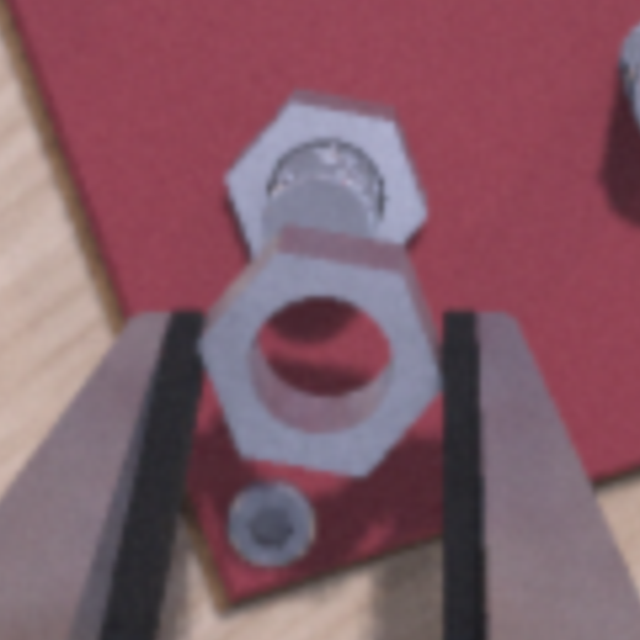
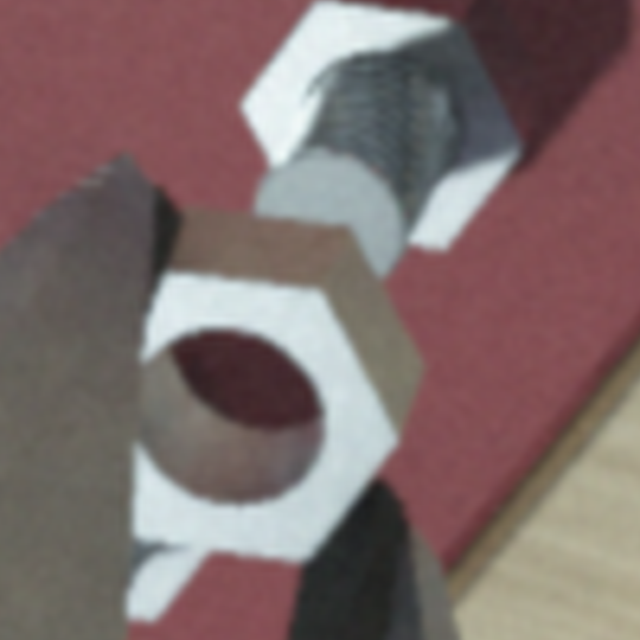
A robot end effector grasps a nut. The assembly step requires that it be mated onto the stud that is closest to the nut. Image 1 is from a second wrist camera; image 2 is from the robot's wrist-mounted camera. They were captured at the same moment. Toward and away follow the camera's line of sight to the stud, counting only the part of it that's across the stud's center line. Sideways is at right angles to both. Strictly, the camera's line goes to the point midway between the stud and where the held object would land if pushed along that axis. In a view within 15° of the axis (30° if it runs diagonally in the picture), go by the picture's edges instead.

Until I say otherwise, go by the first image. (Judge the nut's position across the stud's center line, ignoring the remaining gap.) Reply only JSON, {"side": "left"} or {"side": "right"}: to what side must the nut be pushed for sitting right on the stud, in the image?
{"side": "left"}
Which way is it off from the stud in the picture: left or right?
Right
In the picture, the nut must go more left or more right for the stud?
More left
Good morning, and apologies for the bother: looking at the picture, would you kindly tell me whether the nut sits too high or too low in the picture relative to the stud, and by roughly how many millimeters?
Too low, by 2.6 mm
